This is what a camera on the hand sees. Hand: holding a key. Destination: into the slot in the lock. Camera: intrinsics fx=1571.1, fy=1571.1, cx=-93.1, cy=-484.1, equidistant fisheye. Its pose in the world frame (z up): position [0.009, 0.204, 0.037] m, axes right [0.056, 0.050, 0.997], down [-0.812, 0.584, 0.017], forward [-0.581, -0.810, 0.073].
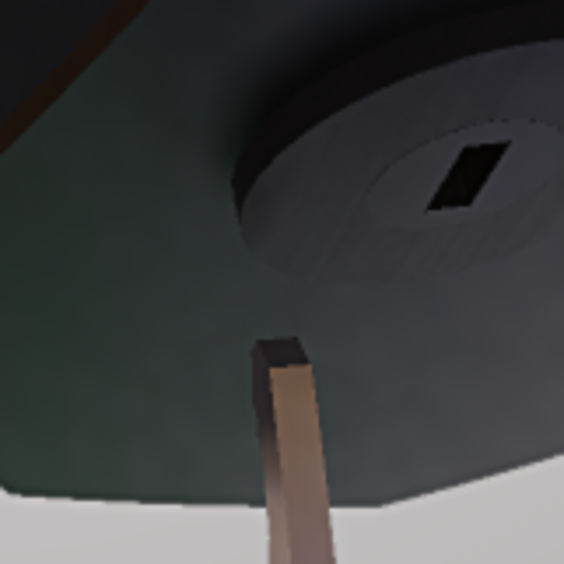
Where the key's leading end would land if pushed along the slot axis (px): (262, 284)
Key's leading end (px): (274, 344)
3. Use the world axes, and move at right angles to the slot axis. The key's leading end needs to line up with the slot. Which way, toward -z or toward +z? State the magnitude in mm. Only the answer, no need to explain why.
10.8 mm +z
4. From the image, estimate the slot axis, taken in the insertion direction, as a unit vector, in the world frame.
[0.00, -1.00, 0.00]
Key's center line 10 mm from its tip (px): (290, 481)
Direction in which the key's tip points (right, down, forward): [0.00, -0.65, 0.76]
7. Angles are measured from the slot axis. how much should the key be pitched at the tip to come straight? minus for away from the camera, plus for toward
-3°
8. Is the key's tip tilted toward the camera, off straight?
Yes.
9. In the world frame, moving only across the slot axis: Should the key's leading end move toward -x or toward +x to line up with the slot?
+x
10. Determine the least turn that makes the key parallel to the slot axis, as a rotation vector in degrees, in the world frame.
[2, 0, -5]
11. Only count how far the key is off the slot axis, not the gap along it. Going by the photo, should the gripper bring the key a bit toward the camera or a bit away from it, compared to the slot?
A bit toward the camera, 7.8 mm.
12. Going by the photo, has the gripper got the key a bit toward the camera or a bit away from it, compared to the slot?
A bit away from the camera, 7.8 mm.
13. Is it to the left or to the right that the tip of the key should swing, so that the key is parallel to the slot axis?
Left
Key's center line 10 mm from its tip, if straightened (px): (300, 477)
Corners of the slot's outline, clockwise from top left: (463, 145), (512, 140), (470, 205), (423, 210)
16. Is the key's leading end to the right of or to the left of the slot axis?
Left
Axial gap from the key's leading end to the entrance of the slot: 4.7 mm
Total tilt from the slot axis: 5°
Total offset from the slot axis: 16.9 mm
